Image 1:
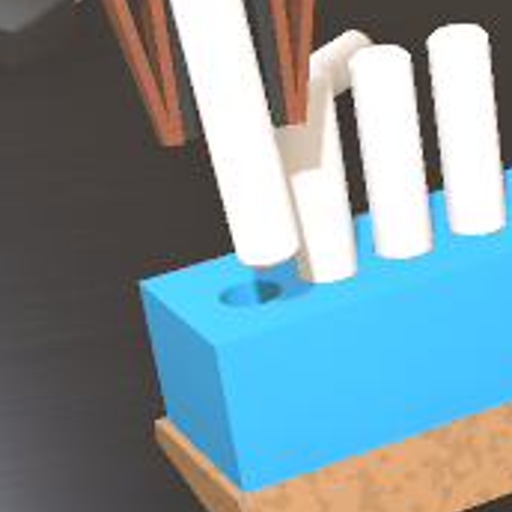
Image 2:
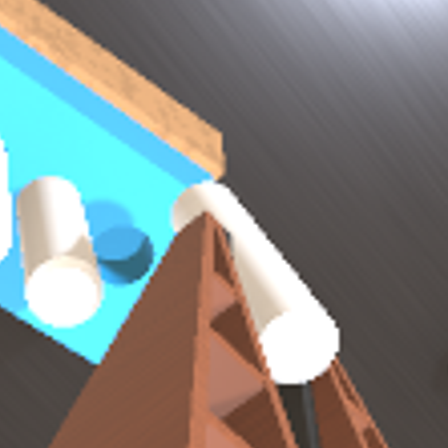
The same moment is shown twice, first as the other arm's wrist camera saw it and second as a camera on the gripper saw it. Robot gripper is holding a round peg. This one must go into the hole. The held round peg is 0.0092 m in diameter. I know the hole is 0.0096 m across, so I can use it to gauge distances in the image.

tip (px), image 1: [270, 255]
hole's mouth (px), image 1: [250, 293]
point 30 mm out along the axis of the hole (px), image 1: [215, 98]
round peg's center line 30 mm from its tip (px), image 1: [219, 51]
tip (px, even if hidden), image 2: [202, 211]
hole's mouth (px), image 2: [122, 255]
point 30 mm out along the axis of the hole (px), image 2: [153, 349]
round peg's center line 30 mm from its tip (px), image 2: [272, 310]
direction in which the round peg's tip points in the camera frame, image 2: [-0.30, -0.34, 0.89]
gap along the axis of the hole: 11.0 mm
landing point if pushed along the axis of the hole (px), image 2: [187, 184]
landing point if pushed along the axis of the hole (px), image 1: [282, 326]

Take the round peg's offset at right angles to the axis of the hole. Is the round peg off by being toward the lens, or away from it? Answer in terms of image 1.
Toward the lens, 13.7 mm.

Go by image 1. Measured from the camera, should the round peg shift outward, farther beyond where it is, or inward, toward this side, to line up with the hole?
Outward

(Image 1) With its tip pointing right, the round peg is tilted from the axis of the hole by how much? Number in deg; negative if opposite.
4.0

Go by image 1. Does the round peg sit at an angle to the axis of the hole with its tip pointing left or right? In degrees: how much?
right, 4.0°

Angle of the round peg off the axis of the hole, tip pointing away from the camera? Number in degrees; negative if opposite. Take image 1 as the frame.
2.5

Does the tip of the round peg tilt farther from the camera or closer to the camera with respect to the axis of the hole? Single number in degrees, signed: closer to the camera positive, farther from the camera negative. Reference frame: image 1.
-2.5

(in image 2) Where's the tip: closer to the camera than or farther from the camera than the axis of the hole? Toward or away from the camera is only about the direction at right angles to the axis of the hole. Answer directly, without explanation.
closer

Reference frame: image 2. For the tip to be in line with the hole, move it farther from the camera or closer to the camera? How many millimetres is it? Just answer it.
farther, 6.3 mm
